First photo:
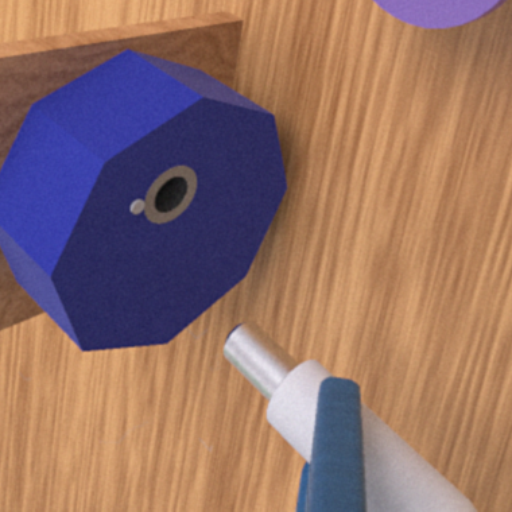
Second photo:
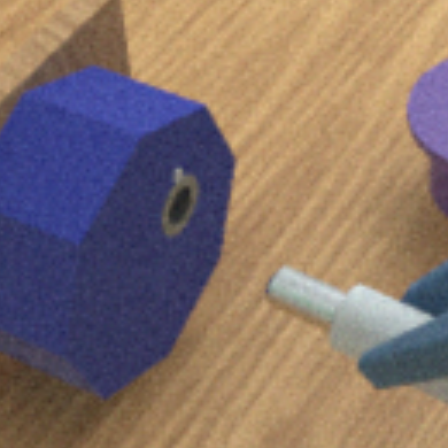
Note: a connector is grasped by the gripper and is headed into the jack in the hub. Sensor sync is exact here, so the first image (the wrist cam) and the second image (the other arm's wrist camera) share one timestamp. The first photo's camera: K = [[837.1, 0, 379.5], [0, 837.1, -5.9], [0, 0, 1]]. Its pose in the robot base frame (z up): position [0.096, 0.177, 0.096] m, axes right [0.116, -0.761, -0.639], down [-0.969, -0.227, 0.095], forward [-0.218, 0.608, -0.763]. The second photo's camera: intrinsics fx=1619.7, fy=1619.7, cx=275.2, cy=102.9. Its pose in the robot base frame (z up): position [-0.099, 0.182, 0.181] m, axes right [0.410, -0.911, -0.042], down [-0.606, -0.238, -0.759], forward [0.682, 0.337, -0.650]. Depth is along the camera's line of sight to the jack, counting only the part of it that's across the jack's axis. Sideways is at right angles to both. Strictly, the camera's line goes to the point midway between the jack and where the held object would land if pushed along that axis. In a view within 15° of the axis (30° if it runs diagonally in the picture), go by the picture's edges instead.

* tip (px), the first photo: [236, 335]
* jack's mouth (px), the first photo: [171, 194]
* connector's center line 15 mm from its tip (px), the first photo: [316, 413]
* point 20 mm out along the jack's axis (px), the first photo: [263, 266]
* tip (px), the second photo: [274, 283]
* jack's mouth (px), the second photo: [180, 205]
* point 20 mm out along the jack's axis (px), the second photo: [307, 254]
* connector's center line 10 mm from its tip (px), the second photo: [341, 314]
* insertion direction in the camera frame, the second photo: [-0.86, -0.30, 0.40]
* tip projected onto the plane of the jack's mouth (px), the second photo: [141, 230]
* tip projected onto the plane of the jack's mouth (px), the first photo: [144, 255]
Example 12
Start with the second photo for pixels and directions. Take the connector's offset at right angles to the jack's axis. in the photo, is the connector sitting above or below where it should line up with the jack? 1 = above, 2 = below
2
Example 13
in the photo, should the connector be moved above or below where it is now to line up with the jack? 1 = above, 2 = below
1
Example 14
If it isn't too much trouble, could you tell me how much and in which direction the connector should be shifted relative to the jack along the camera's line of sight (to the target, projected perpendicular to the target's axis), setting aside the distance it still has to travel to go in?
8.2 mm away from the camera
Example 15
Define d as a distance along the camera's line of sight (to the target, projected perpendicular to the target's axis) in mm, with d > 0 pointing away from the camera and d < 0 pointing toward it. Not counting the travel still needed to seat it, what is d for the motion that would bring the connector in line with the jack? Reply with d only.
8.2
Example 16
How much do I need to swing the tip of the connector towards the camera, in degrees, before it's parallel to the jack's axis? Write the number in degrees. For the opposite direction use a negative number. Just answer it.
+2
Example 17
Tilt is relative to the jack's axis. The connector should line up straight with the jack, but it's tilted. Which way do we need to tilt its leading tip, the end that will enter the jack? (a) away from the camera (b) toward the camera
b
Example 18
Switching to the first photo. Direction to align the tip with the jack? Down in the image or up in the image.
up
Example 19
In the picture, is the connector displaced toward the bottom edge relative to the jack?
Yes
